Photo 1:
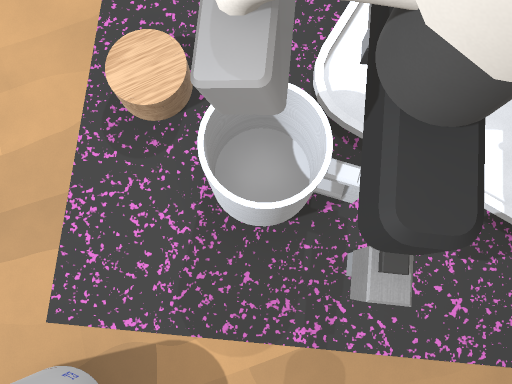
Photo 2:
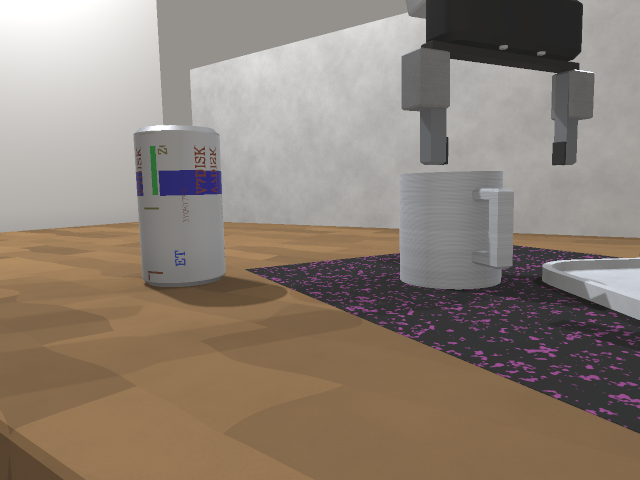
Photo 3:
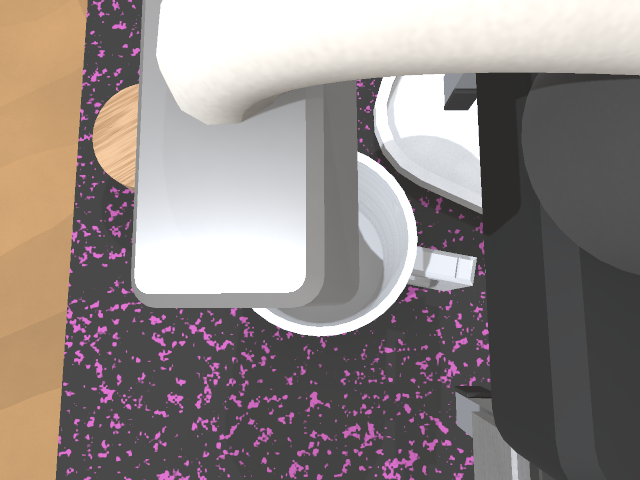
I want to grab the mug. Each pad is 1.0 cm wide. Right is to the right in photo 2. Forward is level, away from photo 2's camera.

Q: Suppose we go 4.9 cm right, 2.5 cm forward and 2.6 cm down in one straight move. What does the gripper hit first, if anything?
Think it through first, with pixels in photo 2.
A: Path of the gripper's tip: (504, 164) to (558, 201)
Height above the table: 8.6 cm to 6.0 cm
After 4.4 cm, a finger hits the mug at (494, 191).
Answer: The mug
